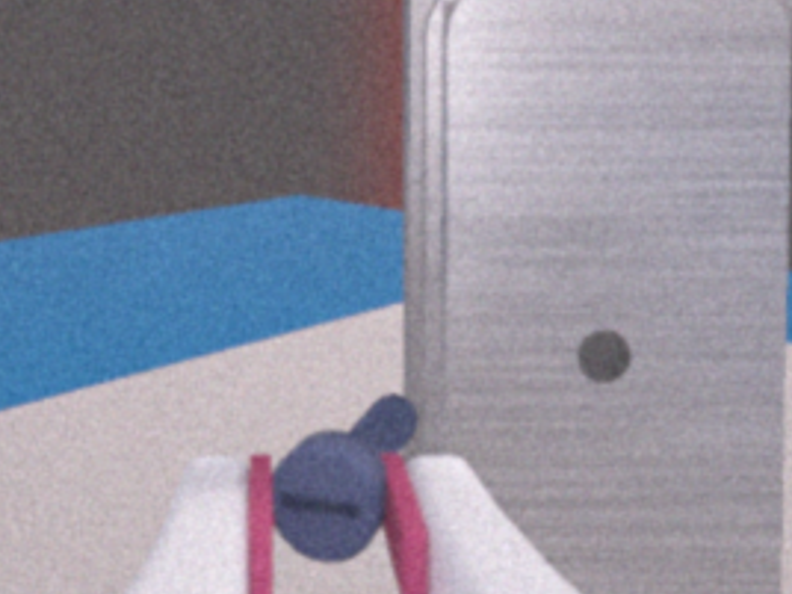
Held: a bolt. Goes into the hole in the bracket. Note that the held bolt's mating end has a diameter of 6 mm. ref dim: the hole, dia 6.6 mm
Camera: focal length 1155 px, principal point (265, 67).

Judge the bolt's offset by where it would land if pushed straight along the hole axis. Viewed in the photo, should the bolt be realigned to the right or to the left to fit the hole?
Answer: Right
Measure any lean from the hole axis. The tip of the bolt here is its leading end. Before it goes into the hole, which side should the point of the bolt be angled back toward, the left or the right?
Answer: It should be angled back toward the left.
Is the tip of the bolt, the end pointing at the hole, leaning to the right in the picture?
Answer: Yes
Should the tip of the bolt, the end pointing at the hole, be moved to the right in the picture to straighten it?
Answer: No
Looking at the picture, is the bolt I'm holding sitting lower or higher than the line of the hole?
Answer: lower
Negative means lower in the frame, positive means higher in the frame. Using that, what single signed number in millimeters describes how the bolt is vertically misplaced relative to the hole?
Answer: -7.1 mm
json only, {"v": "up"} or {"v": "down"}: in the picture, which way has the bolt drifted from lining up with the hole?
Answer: {"v": "down"}
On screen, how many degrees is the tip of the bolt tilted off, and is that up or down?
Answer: 3°, down
